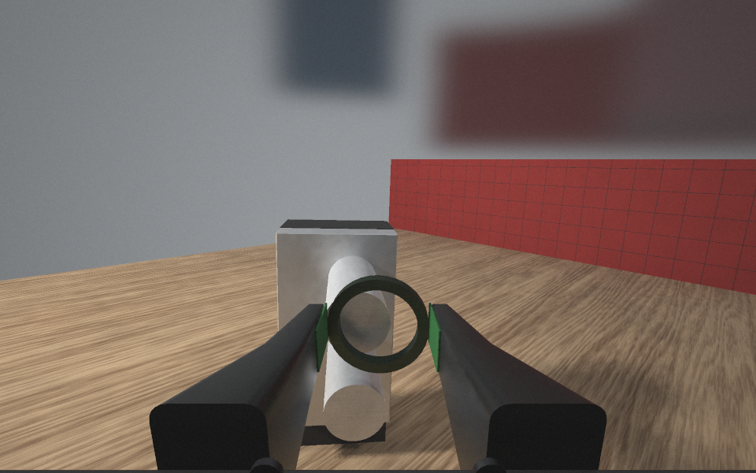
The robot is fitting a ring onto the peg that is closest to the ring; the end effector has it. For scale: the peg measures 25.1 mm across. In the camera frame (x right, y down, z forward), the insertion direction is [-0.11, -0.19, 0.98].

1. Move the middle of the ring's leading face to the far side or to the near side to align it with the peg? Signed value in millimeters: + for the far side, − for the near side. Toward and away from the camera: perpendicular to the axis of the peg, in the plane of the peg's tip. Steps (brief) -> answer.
Leading end at (378, 321), peg at (357, 323)
Gap along the axis ≈ 6.2 mm
Pushed straight on, it lands at (376, 314)
Its miss has a component of 5.3 px to the near side
Scale that way ≈ 2.49 px/mm
Offset = 5.3 / 2.49 = 2.1 mm
So: 2.1
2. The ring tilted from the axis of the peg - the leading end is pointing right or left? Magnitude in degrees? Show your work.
Leading end at (378, 321)
10 mm back along its center line: (376, 336)
If it were straight, that would be at (381, 334)
The difference has a component of 5.4 px left
At about 3.04 px/mm, that's 5.4 / 3.04 = 1.8 mm
Its tail end leans asin(1.8 / 10) = 10° that way, so its leading end points right
So: 10° right
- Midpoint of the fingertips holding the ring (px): (378, 320)
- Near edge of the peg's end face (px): (351, 292)
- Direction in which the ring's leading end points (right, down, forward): [0.07, -0.23, 0.97]
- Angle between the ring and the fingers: 4°
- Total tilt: 10°
